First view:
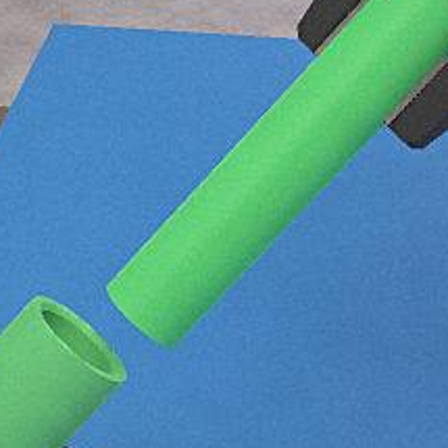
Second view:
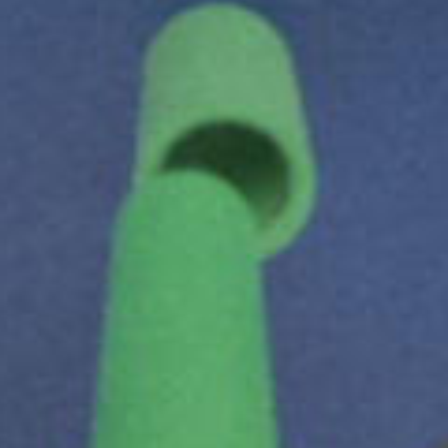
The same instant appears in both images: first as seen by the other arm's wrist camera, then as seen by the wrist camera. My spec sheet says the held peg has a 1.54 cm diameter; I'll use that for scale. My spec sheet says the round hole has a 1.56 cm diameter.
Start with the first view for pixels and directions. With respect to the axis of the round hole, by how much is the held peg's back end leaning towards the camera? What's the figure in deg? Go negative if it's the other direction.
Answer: 0
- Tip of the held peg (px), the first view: [141, 316]
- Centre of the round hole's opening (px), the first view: [80, 338]
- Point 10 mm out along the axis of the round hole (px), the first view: [119, 296]
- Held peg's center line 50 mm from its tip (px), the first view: [345, 97]
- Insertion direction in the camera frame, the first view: [-0.69, 0.70, 0.19]
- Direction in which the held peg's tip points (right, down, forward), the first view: [-0.69, 0.70, 0.19]
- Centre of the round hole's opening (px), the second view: [224, 186]
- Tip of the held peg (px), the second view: [184, 234]
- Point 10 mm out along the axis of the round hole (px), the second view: [226, 219]
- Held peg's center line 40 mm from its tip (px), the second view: [184, 406]
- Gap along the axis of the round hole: 0.0100 m
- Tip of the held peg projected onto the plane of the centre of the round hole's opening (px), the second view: [184, 201]
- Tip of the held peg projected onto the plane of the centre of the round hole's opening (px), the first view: [102, 358]

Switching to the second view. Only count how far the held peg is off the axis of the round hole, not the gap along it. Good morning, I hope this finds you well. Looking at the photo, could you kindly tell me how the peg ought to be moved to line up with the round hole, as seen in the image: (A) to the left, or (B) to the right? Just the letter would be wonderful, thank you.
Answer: B

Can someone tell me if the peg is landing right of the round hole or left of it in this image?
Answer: It's landing left of it.
